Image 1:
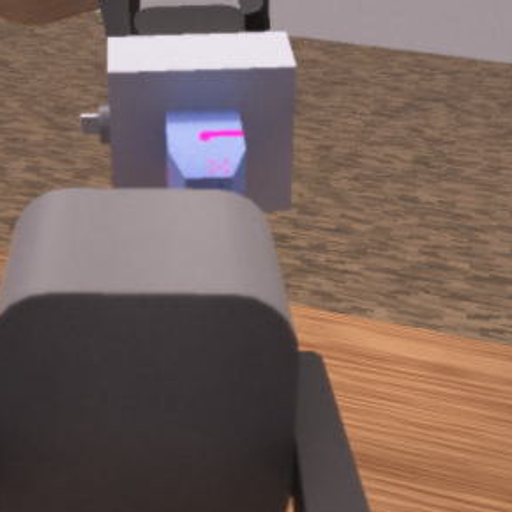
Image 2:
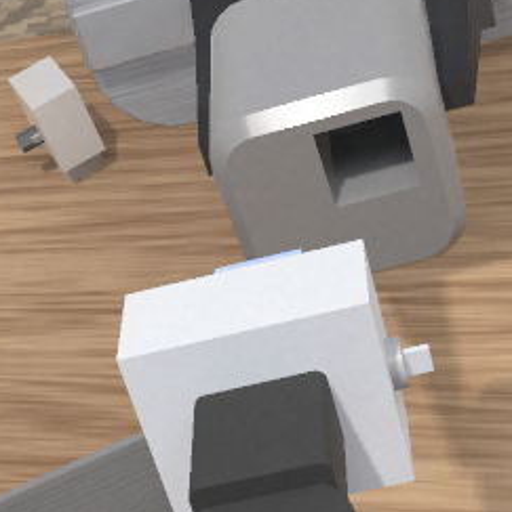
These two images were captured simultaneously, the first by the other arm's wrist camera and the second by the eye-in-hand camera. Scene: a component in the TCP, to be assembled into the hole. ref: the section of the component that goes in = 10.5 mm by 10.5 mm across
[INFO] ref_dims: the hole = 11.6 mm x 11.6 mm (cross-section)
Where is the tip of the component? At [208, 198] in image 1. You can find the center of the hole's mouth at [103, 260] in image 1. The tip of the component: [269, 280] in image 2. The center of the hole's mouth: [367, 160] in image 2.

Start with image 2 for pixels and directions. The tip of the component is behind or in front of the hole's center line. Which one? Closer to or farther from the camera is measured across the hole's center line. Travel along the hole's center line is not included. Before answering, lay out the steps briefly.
Image 2: tip at [269, 280], hole at [367, 160]
Image 1: tip at [208, 198], hole at [103, 260]
Let g be the gap along the axis, d the offset away from image 2's camera, and s the offset to the right in image 2
s ≈ -13.6 mm
In image 2 it looks 12.6 mm out along the axis: 0.54 g + 0.84 d + 0.05 s = 12.6
In image 1 it looks 9.5 mm out along the axis: 0.37 g - 0.89 d - 0.26 s = 9.5
Solving: g = 21.3 mm, d = 2.1 mm
Answer: behind
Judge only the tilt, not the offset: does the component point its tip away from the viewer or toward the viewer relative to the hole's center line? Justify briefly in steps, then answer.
If it were straight, the component would be seen about 37° from end-on
It's seen about 29° from end-on
Its rear end leans 37 - 29 = 8° toward the viewer, so its tip points away from the viewer
Answer: away
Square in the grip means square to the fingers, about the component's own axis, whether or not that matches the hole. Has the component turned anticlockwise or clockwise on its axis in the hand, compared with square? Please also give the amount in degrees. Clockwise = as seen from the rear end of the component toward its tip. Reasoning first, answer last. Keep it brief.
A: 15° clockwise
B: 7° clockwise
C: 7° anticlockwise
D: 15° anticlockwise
Across its tip, its midline runs from [244, 286] to [294, 274]
Square in the fingers, that would run from [243, 280] to [295, 280]
So it's rolled about 15° anticlockwise
Answer: D
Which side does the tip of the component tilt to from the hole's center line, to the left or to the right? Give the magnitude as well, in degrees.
0°
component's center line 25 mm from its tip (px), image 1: [199, 122]
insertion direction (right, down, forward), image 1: [-0.01, 0.42, -0.91]
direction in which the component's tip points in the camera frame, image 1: [0.01, 0.54, -0.84]
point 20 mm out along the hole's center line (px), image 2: [378, 250]
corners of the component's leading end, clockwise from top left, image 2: [237, 263], [288, 251], [301, 296], [251, 308]
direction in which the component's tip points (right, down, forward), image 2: [-0.01, -0.62, 0.79]
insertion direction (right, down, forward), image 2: [-0.03, -0.72, 0.69]
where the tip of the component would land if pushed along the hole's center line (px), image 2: [265, 183]
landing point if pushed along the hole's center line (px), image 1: [216, 256]
